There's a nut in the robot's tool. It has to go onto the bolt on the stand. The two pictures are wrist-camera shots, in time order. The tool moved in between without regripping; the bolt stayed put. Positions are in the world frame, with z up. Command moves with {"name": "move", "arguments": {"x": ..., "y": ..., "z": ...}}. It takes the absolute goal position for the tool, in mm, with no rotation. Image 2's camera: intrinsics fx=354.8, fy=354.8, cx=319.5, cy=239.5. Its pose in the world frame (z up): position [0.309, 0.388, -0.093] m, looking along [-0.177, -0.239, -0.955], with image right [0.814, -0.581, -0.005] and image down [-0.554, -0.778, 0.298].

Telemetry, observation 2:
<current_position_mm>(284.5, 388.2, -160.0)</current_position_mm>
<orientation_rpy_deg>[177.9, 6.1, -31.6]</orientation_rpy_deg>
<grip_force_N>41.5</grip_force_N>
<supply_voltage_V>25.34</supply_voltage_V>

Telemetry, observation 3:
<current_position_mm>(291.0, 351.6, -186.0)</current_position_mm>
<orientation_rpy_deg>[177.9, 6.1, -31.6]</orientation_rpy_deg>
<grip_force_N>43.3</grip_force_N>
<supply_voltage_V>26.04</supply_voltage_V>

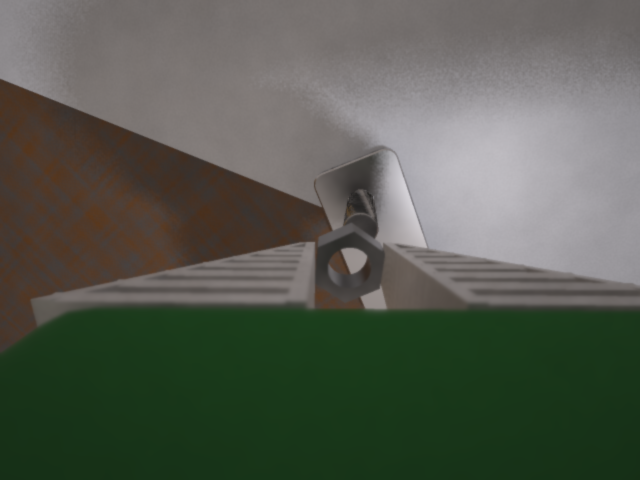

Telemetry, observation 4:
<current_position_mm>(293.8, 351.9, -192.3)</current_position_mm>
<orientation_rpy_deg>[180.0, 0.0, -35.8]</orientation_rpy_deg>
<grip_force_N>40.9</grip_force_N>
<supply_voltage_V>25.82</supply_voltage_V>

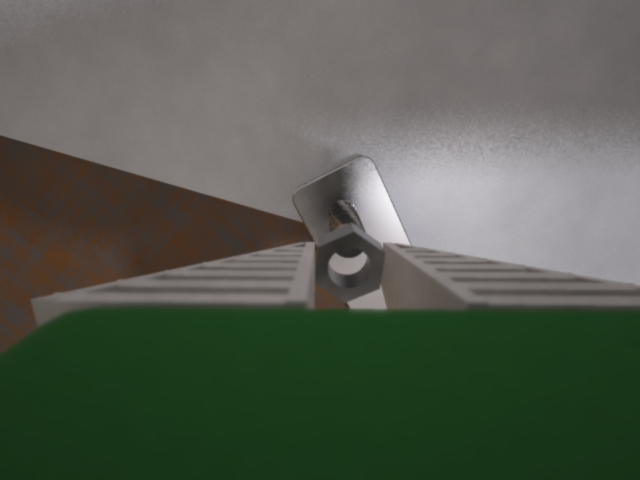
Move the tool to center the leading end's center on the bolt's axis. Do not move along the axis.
{"name": "move", "arguments": {"x": 296.9, "y": 354.9, "z": -192.3}}

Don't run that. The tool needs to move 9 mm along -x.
{"name": "move", "arguments": {"x": 284.8, "y": 351.9, "z": -192.3}}

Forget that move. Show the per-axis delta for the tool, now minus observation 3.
(2.8, 0.3, -6.3)
